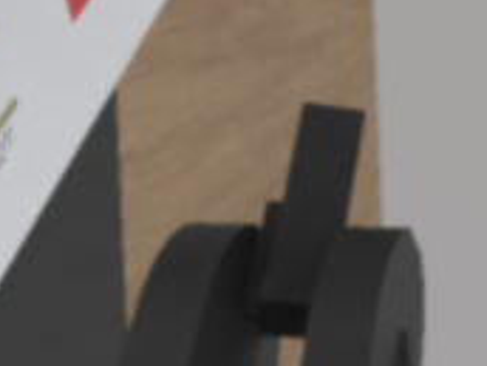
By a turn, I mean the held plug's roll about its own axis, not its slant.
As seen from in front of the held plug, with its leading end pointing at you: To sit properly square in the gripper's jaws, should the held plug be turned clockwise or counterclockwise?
Clockwise
